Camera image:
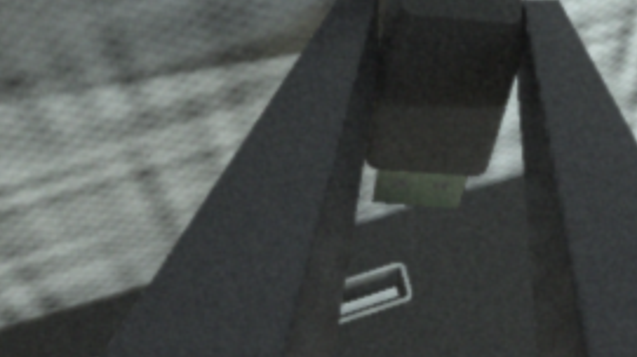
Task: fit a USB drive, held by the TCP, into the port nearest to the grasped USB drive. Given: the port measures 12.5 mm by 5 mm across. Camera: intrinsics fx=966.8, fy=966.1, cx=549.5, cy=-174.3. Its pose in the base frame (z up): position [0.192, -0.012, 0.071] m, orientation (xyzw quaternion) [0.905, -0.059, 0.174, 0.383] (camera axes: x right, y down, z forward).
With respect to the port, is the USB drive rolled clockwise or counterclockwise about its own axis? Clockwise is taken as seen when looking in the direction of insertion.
clockwise
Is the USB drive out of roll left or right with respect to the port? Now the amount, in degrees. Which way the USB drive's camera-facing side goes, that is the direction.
left, 19°
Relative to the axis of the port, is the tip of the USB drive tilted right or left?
left
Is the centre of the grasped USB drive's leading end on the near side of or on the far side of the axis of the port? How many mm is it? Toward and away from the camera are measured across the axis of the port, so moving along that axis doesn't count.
far side, 2.4 mm
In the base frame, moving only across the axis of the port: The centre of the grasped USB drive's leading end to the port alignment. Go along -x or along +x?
-x
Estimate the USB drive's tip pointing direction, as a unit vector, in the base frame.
[-0.21, -0.98, 0.04]
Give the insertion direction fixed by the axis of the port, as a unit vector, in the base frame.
[-0.12, -0.99, 0.00]
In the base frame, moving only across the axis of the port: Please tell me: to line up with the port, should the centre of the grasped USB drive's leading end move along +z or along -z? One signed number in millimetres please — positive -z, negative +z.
-0.3
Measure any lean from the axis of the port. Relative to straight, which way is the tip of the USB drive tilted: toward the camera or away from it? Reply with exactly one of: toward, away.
toward
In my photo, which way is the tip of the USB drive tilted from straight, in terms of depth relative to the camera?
Toward the camera
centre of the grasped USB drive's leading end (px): (416, 191)
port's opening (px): (365, 293)
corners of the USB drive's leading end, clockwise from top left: (374, 173), (460, 179), (459, 209), (371, 203)
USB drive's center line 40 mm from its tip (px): (459, 4)
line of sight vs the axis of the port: 21°
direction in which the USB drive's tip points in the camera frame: [-0.21, 0.76, 0.62]
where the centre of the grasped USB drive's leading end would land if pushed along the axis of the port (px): (407, 277)
